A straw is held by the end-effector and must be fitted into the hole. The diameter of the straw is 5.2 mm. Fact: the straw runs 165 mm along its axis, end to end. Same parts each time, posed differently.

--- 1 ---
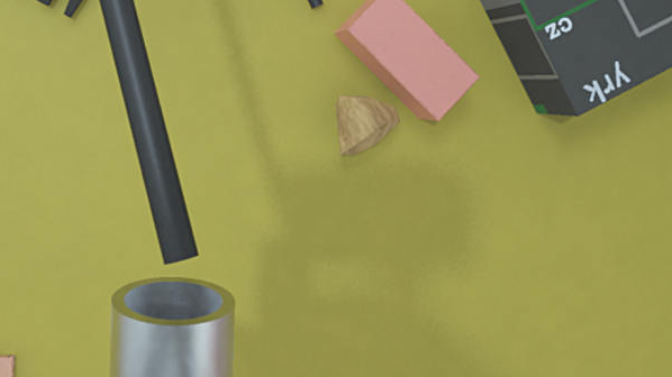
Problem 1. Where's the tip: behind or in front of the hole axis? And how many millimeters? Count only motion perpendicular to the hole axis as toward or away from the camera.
behind, 1.3 mm
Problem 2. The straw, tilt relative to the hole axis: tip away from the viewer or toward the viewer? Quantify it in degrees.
toward, 15 degrees
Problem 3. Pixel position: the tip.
(181, 259)
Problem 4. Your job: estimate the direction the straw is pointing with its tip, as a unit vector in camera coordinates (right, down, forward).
[0.25, 0.95, -0.19]

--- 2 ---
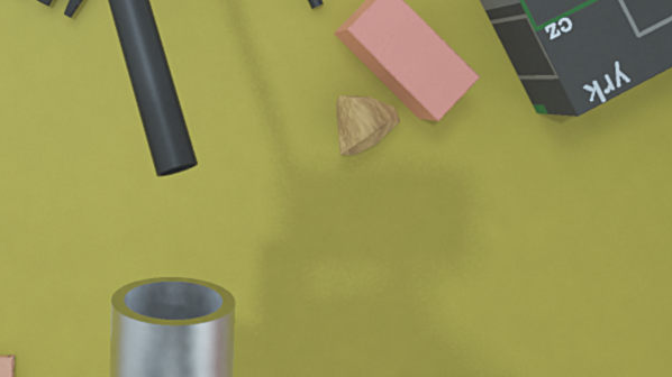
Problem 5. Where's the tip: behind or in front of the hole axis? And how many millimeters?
in front, 14.8 mm
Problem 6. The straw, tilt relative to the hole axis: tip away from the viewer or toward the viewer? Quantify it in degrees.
toward, 22 degrees
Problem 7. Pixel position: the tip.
(177, 169)
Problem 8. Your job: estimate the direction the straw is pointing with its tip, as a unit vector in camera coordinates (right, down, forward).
[0.28, 0.91, -0.29]

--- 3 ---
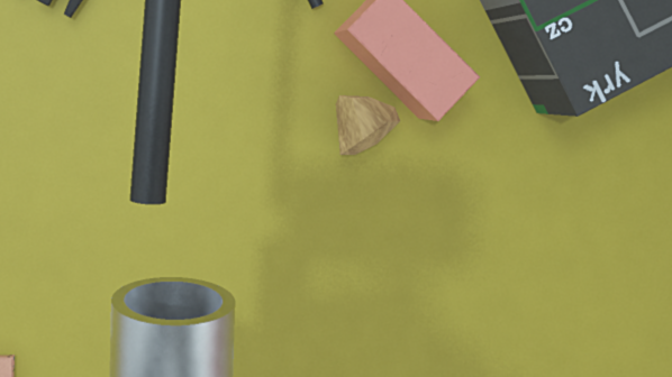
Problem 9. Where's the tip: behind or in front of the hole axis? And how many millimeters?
behind, 1.0 mm
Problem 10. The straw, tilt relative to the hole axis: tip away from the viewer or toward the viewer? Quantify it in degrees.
toward, 4 degrees
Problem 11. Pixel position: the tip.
(147, 201)
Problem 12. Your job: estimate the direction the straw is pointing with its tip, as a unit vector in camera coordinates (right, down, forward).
[-0.07, 1.00, -0.02]

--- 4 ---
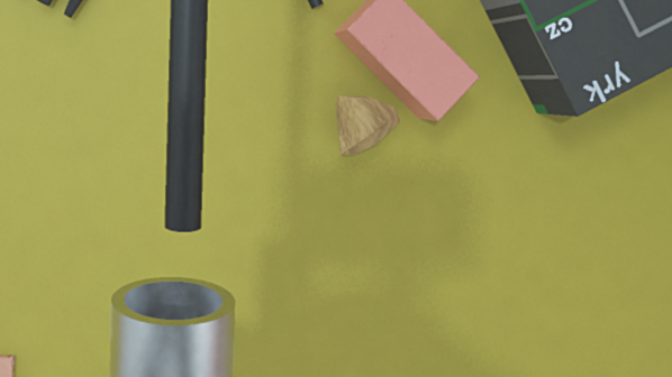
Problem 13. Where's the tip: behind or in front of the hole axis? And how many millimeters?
in front, 1.1 mm
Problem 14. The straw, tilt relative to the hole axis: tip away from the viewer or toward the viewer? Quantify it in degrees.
0 degrees
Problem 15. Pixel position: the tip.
(182, 226)
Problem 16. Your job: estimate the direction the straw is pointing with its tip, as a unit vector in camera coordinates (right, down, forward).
[-0.03, 1.00, 0.06]

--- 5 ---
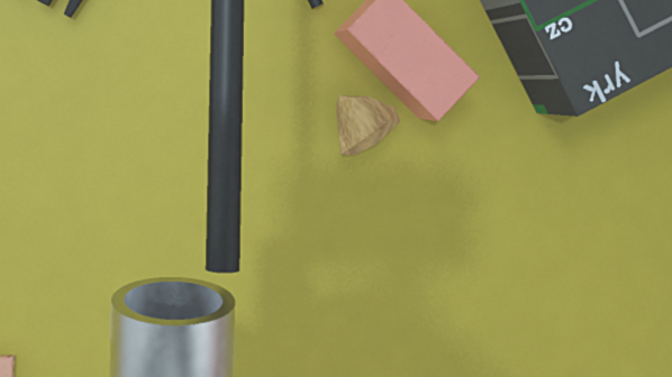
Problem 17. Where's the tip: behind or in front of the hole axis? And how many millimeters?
behind, 5.6 mm
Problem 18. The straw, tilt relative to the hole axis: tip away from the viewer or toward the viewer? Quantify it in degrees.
toward, 9 degrees
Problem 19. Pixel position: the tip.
(222, 269)
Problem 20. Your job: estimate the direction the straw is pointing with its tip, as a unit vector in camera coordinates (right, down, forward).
[-0.02, 0.99, -0.10]
